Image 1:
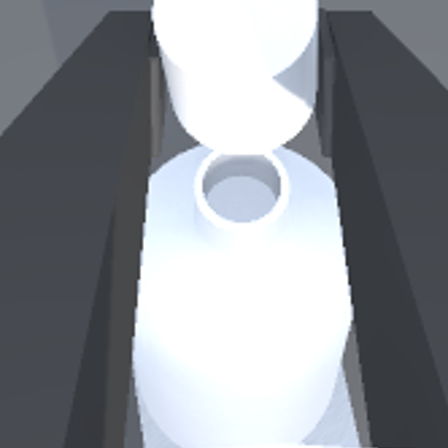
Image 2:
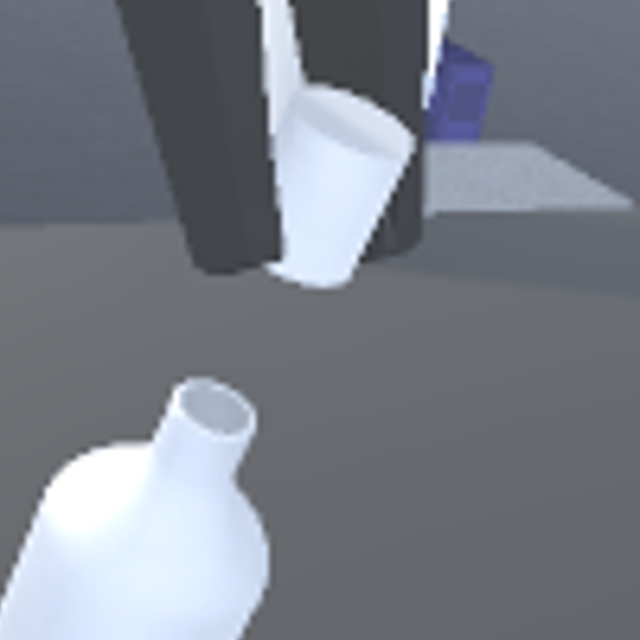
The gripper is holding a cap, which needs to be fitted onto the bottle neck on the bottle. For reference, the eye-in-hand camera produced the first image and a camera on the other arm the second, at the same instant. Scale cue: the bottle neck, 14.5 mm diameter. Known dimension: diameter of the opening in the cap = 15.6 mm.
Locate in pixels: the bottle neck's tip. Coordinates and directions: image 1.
(241, 185)

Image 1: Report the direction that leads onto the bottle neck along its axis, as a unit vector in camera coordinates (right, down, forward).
[0.00, 0.48, 0.88]

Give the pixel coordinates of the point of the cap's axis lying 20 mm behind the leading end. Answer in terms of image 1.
(235, 17)

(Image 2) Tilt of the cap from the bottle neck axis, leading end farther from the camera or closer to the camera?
Closer

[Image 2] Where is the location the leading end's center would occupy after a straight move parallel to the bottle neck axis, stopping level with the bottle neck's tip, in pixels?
(217, 410)

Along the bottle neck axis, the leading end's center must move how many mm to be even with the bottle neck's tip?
32.3 mm

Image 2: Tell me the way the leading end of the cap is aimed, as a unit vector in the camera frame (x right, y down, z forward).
[-0.32, 0.72, 0.62]

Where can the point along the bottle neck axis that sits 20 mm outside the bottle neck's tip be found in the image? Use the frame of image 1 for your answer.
(243, 129)

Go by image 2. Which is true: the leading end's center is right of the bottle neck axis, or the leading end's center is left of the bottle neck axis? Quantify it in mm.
Right, 0.3 mm

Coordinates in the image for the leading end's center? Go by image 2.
(291, 250)

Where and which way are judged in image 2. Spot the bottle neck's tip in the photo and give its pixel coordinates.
(215, 408)

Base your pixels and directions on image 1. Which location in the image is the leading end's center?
(243, 86)

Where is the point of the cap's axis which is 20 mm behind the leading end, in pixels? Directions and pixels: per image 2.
(346, 133)

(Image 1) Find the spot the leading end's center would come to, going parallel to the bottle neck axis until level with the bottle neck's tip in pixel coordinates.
(241, 183)

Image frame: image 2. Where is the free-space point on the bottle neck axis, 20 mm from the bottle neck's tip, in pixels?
(260, 312)
